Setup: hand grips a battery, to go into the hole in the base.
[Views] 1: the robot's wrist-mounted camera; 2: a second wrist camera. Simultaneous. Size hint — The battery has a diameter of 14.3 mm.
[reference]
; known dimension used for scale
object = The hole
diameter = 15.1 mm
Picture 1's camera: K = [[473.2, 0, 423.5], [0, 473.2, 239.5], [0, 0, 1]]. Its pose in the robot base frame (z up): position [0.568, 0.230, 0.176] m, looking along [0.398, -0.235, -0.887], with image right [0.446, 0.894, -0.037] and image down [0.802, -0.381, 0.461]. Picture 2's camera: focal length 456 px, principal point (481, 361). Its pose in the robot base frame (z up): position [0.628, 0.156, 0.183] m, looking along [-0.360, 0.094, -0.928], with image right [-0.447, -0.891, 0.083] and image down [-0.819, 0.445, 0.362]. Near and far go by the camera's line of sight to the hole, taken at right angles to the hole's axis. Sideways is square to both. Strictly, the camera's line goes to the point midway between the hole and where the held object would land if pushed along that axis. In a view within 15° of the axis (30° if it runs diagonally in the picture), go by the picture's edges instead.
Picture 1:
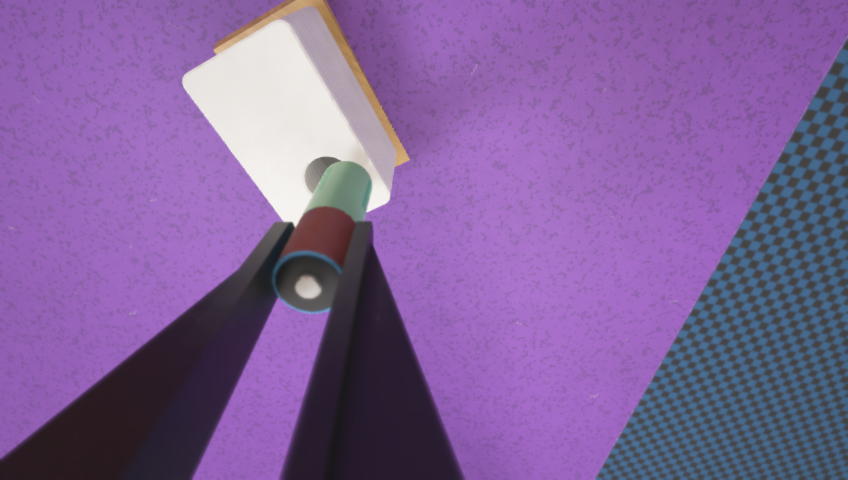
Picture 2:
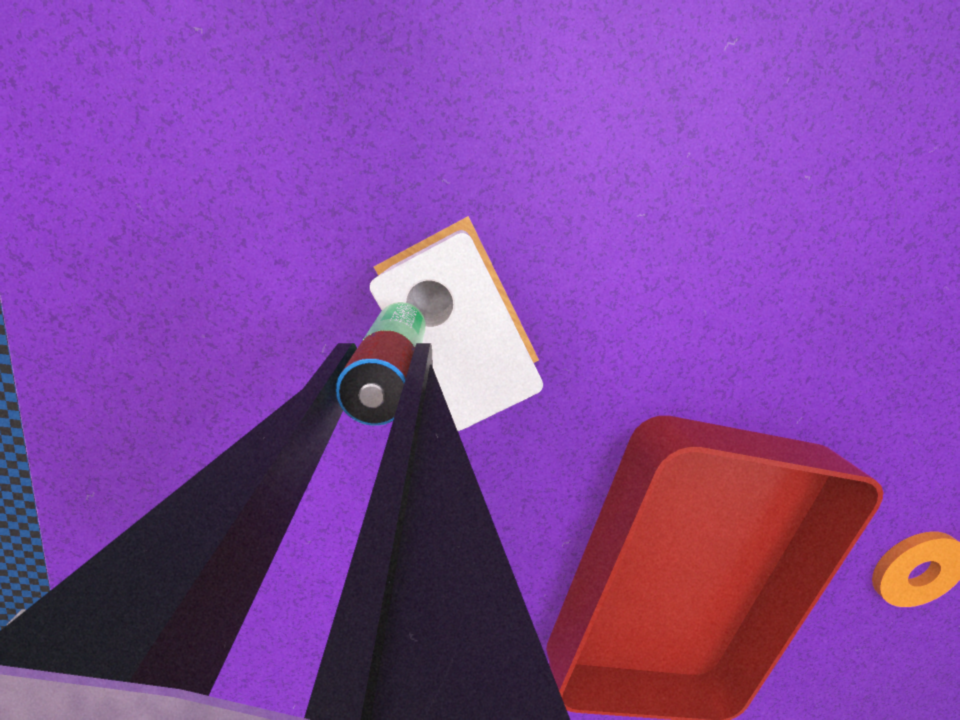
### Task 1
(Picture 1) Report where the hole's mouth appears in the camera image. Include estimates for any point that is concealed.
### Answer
(328, 180)
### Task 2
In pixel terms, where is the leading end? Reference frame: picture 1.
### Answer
(347, 184)
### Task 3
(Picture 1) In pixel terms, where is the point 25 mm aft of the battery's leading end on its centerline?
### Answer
(332, 224)
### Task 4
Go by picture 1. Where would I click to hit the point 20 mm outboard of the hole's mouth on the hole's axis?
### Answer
(315, 210)
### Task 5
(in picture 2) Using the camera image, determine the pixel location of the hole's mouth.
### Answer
(429, 304)
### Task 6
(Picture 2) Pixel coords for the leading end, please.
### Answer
(401, 325)
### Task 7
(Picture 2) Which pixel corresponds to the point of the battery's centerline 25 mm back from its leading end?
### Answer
(390, 352)
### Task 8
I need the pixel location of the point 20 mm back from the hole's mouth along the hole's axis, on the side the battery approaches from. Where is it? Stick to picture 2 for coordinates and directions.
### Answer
(425, 317)
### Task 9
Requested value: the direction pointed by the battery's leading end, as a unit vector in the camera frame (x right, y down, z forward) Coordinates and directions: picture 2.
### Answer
[-0.05, -0.34, 0.94]
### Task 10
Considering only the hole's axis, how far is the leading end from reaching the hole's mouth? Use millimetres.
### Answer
12 mm
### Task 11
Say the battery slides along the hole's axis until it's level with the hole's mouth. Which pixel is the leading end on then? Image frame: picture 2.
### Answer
(405, 317)
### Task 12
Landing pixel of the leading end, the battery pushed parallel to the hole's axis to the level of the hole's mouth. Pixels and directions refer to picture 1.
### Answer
(353, 168)
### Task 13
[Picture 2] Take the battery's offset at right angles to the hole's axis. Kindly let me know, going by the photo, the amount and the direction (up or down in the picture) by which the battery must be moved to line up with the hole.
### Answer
Up, 4 mm
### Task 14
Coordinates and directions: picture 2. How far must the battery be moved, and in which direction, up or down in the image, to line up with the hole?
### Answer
4 mm up
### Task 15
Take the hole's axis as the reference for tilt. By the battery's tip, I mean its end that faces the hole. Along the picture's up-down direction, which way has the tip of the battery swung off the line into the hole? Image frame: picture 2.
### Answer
Upward
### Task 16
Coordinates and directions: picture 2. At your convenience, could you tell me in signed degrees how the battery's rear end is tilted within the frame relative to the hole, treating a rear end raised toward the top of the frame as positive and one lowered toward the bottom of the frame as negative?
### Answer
-2.4°
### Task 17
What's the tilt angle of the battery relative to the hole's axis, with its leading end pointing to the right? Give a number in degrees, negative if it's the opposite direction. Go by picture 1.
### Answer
+1.0
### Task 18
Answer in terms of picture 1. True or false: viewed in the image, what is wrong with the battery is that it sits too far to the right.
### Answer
True
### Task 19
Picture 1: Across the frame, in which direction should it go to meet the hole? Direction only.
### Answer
left
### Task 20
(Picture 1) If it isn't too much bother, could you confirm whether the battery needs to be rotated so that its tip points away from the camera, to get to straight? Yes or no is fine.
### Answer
No
